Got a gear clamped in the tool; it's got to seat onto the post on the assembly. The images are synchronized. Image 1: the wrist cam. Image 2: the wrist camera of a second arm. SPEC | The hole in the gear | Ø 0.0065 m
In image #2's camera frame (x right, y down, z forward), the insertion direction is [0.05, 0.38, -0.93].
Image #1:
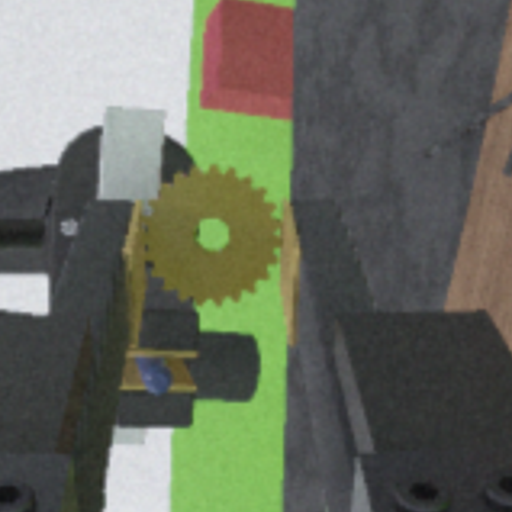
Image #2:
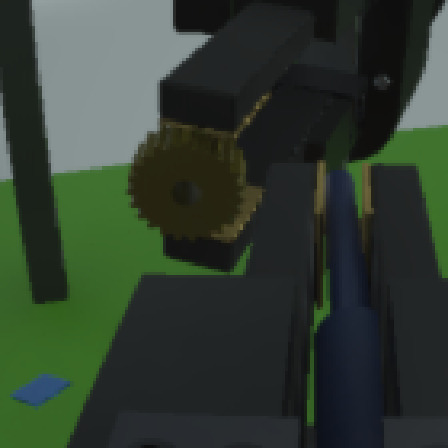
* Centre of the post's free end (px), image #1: [159, 381]
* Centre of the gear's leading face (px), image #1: [213, 232]
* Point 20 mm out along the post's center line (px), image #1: [171, 408]
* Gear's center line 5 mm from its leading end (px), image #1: [212, 234]
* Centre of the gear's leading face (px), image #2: [185, 193]
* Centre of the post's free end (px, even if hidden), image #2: [338, 181]
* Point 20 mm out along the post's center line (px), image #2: [335, 148]
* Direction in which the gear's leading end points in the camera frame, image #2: [0.06, 0.56, -0.82]
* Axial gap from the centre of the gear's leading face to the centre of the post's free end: 12.0 mm
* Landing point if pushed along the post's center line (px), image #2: [178, 215]
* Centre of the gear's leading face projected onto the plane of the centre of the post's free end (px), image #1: [203, 227]
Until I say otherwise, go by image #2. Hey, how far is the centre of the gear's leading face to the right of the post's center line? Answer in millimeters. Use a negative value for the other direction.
-31.0
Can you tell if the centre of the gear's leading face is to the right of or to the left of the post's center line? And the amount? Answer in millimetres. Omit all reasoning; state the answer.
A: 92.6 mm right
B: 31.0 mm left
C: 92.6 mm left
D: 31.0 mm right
B
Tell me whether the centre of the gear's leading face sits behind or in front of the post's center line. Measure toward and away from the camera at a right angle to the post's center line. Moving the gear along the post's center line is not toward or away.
Behind
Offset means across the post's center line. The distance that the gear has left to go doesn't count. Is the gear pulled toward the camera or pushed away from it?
pushed
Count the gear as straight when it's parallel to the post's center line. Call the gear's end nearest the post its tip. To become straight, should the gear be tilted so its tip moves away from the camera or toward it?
It should be tilted so its tip moves toward the camera.
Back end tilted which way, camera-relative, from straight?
Toward the camera.
